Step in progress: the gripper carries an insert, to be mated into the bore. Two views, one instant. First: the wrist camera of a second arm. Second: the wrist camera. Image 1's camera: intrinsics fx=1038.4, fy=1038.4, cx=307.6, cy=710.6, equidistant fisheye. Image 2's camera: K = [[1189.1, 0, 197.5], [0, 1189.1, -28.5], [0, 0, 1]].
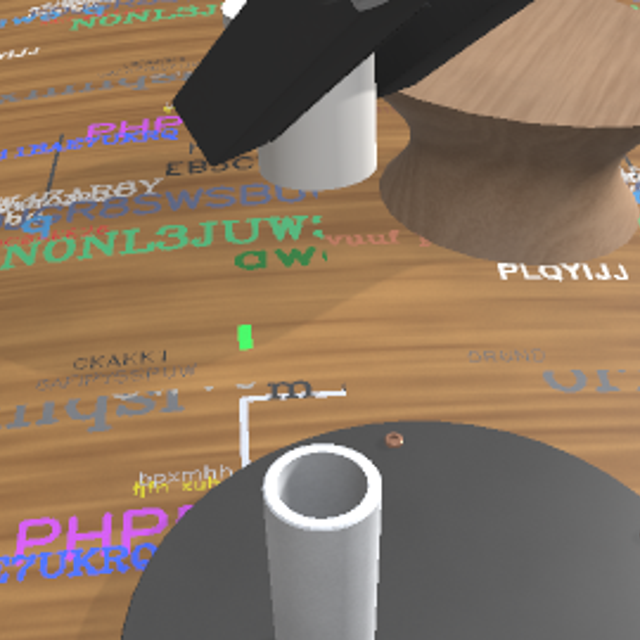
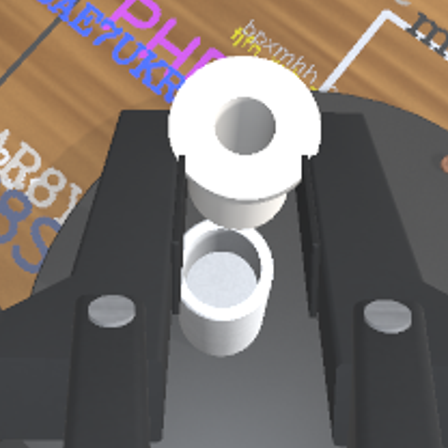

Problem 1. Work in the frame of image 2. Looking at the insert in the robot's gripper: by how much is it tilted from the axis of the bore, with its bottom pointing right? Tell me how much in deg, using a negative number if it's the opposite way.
-1
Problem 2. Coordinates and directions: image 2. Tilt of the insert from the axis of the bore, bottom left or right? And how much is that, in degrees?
1° left
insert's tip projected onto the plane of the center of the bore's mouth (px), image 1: (324, 473)
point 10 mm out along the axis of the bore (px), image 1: (321, 440)
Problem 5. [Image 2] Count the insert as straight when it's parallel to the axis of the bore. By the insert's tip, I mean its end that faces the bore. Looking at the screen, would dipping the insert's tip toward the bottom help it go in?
No
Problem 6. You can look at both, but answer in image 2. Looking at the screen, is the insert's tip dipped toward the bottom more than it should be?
Yes
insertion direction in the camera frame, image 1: [0.02, 0.51, 0.86]
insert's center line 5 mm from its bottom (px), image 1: (316, 129)
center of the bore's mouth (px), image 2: (222, 267)
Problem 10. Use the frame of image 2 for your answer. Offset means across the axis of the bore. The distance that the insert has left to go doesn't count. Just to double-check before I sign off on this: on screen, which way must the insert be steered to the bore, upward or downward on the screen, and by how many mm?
Downward, 2 mm
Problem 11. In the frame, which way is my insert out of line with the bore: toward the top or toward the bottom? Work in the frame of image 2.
top
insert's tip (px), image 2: (238, 180)
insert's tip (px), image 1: (317, 164)
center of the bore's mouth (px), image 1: (322, 484)
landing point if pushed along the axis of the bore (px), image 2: (232, 259)
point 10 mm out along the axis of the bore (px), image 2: (222, 257)
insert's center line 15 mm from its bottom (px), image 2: (242, 144)
